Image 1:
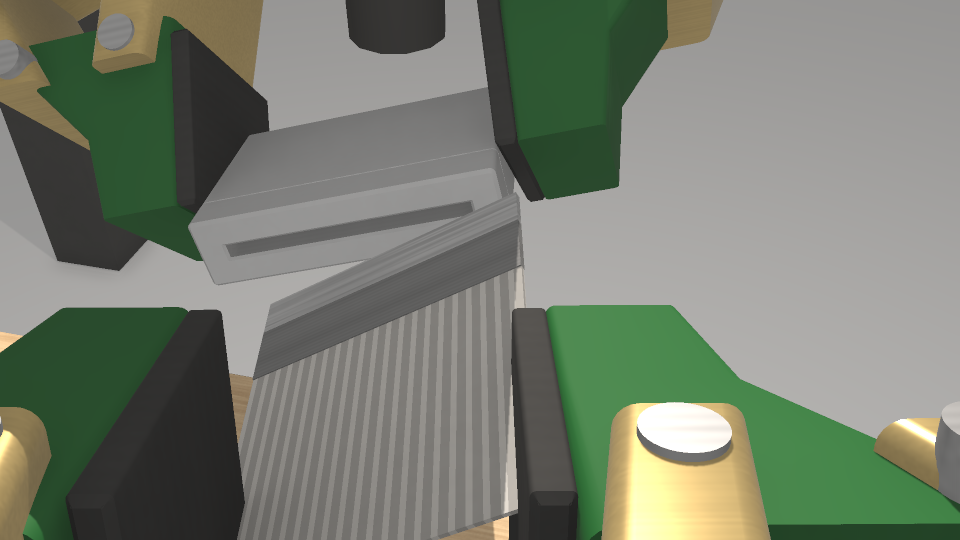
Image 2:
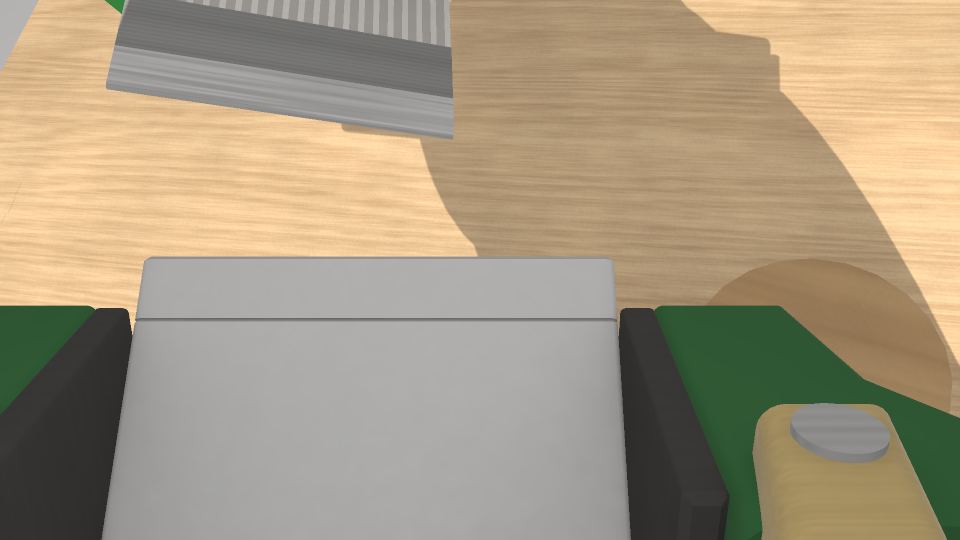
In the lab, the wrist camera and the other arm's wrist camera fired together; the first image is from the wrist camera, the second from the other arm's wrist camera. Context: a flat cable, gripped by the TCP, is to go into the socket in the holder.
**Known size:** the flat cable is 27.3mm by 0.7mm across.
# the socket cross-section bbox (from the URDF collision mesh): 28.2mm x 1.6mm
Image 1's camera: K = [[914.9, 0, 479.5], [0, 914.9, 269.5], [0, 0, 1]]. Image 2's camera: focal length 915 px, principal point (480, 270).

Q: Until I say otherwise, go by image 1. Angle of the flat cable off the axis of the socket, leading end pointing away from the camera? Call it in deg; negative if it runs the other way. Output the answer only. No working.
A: -6
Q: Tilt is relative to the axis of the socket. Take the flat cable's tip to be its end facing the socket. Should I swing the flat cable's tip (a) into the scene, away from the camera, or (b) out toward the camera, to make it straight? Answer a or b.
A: a
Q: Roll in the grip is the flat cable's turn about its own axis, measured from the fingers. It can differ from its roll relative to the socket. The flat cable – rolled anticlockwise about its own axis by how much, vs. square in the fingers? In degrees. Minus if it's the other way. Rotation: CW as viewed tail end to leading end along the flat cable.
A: 29
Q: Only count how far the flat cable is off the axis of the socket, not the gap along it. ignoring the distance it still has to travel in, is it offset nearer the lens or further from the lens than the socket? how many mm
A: nearer the lens, 7.2 mm
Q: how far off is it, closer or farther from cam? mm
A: closer, 7.2 mm
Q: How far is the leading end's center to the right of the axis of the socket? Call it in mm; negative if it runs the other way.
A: 4.7
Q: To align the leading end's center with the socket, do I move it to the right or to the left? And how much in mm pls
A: left, 4.7 mm
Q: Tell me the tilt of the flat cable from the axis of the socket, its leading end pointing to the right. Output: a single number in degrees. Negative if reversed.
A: -7
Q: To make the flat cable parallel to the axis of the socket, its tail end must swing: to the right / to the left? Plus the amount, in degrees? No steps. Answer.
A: left, 7 deg
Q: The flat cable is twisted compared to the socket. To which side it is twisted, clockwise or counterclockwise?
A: Counterclockwise
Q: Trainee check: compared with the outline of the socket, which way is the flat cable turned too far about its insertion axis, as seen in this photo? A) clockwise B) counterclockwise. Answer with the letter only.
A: B
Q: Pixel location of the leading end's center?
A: (389, 253)
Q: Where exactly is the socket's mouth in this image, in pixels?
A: (346, 231)
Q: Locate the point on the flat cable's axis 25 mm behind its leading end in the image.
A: (366, 471)
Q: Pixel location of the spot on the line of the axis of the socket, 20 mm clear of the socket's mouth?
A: (304, 342)
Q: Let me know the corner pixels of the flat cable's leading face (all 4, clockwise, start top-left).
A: (274, 302), (511, 194), (514, 199), (278, 306)
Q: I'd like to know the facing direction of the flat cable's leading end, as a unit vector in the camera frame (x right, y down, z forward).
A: [-0.01, -0.65, 0.76]
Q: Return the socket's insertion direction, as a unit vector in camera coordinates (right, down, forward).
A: [0.07, -0.54, 0.84]
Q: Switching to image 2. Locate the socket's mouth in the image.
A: (384, 275)
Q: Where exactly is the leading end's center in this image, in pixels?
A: (287, 112)
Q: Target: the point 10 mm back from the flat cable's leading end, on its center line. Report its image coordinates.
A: (295, 23)
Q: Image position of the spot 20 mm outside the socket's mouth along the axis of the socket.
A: (393, 61)
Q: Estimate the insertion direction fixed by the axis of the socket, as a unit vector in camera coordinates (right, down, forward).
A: [0.00, 0.92, -0.38]
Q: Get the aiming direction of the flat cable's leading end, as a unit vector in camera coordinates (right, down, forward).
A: [0.04, 0.85, -0.52]
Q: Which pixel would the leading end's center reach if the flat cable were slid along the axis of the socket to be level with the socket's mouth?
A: (274, 257)
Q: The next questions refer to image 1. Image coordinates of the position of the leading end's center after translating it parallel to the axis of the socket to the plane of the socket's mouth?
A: (407, 190)
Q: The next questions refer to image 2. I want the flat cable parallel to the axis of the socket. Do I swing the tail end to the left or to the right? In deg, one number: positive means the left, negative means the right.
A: -1
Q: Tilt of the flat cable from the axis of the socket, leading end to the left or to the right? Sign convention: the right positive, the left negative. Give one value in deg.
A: 1
